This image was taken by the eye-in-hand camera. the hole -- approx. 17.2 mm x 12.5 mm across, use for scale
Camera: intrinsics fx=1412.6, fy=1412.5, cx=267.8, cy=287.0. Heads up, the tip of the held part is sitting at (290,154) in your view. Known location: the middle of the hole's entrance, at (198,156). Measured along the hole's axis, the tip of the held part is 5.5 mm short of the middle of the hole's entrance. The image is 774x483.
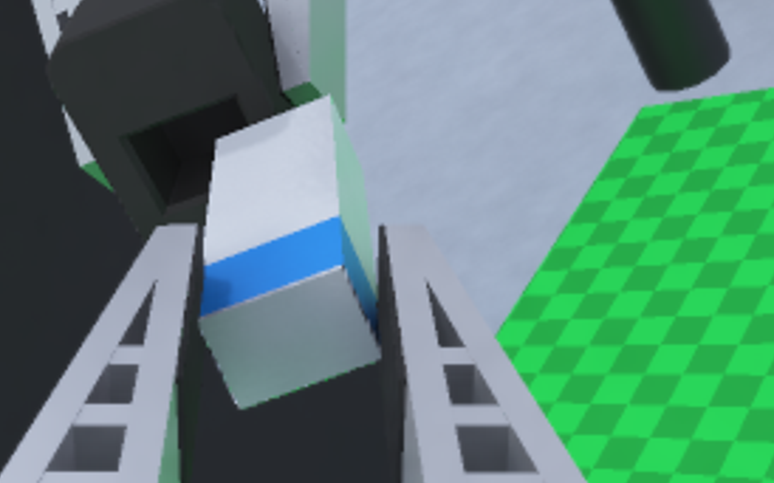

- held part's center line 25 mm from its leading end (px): (290,231)
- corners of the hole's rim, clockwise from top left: (125,140), (233,100), (272,173), (166,210)
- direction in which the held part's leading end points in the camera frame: [0.01, -0.46, 0.89]
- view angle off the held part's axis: 22°
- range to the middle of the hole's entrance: 20.1 cm
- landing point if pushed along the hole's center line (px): (294,134)

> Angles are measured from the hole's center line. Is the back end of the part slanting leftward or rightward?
It slants rightward.

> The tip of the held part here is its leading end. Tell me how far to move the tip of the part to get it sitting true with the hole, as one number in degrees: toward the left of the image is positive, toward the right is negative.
-4°

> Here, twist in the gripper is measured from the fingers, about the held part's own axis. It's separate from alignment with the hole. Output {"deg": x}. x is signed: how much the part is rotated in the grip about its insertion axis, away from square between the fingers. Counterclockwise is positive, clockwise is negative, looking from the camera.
{"deg": 23}

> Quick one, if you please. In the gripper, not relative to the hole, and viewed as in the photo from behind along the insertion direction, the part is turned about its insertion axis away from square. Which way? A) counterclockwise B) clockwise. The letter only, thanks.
A

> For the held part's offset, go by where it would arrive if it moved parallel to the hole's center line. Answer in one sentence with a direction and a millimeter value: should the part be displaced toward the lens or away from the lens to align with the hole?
It should be displaced 7.4 mm away from the lens.

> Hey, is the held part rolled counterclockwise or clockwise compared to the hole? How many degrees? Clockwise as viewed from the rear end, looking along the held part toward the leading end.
2° clockwise

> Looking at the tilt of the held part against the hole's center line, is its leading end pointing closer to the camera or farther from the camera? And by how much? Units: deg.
9° farther
